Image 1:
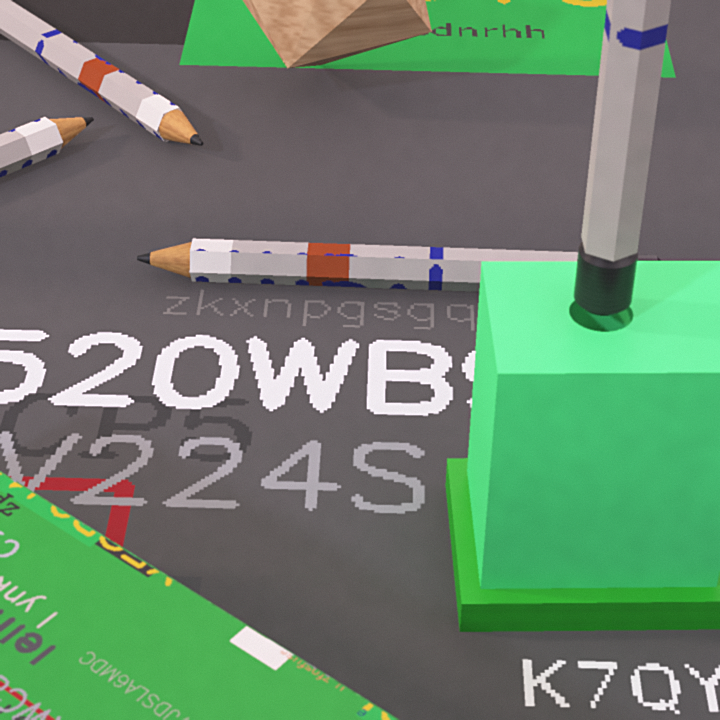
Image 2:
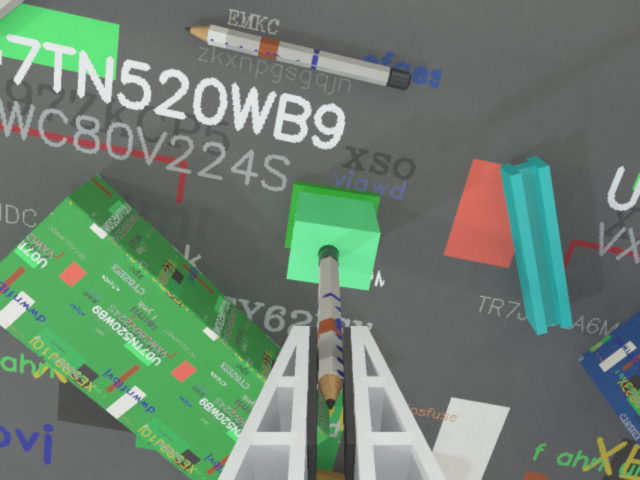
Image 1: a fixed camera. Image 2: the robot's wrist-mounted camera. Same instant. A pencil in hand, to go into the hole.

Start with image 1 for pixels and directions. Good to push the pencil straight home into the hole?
Yes. It's lined up and straight, so slide it straight in.
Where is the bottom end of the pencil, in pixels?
[601, 303]
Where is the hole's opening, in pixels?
[601, 312]
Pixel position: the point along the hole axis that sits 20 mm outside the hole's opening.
[618, 171]
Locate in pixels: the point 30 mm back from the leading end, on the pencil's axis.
[628, 83]
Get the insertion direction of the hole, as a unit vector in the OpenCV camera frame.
[-0.02, 0.79, 0.61]
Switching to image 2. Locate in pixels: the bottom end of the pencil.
[328, 255]
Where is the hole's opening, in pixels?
[328, 254]
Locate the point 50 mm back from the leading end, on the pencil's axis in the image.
[329, 326]
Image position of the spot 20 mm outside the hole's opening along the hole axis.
[328, 278]
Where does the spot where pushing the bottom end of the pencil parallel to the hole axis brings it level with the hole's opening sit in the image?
[328, 254]
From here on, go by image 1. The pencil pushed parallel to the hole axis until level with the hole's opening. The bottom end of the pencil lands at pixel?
[600, 312]
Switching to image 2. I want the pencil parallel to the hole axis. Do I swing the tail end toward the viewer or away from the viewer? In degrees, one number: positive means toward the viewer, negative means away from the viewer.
0
